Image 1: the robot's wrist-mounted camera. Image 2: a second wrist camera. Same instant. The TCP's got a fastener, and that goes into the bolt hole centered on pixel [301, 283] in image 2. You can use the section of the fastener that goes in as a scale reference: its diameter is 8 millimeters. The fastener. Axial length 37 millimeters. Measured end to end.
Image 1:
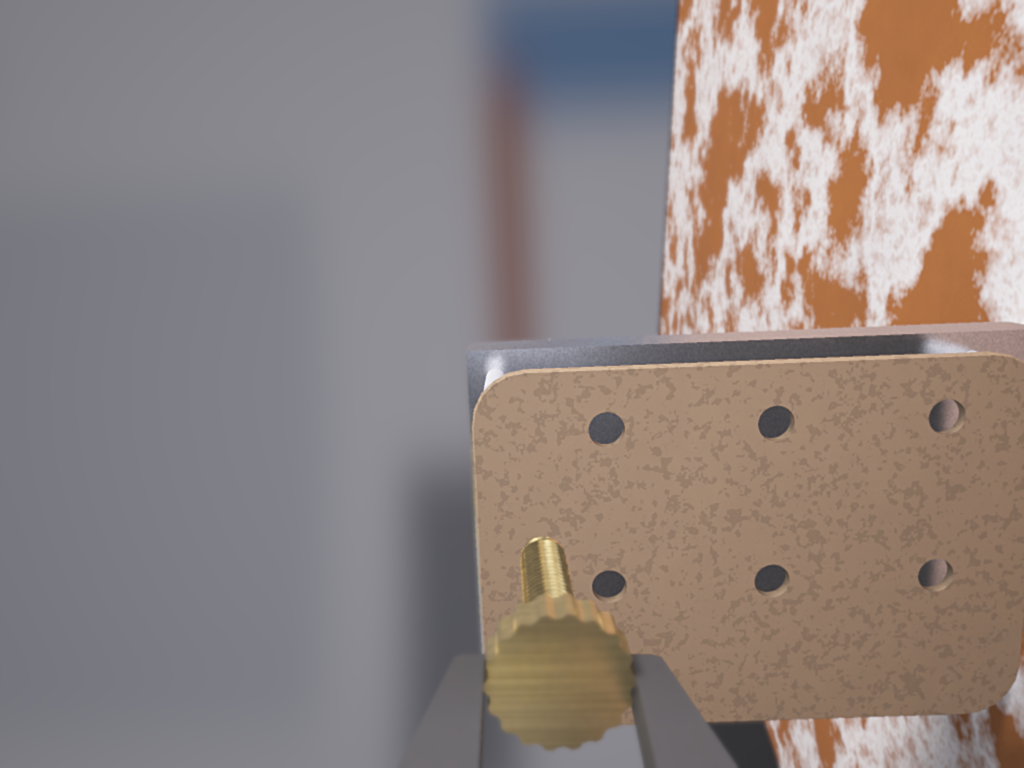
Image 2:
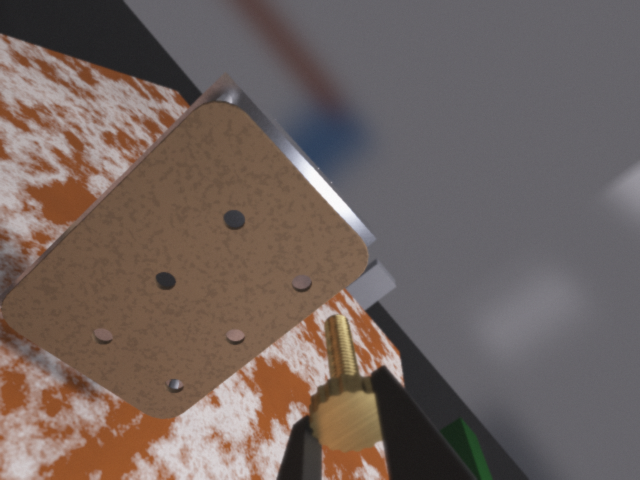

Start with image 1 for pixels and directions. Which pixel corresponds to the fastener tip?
[542, 556]
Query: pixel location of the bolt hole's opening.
[606, 429]
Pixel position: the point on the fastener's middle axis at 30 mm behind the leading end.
[555, 653]
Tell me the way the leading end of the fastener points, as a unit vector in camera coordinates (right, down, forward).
[-0.02, -0.21, 0.98]
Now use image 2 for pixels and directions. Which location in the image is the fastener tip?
[336, 324]
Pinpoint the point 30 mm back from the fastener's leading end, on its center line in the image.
[348, 399]
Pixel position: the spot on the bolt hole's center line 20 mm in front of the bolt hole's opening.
[304, 309]
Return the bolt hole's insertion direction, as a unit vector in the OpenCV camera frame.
[-0.09, -0.42, 0.90]
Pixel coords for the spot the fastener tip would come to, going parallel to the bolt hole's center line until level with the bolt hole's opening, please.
[320, 246]
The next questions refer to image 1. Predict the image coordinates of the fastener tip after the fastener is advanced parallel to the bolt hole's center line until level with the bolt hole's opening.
[535, 463]
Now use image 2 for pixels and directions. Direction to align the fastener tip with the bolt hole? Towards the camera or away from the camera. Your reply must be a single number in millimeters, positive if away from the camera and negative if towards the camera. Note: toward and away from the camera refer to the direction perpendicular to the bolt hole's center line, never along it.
16
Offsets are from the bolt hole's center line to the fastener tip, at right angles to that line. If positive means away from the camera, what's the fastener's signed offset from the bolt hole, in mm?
-16 mm
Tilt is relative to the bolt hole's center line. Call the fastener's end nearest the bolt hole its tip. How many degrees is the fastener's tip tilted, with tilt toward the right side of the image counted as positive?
1.7°
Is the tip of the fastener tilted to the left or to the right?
The tip is tilted to the right.
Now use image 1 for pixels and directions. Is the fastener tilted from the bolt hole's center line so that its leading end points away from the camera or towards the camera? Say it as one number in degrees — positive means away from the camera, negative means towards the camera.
-1.2
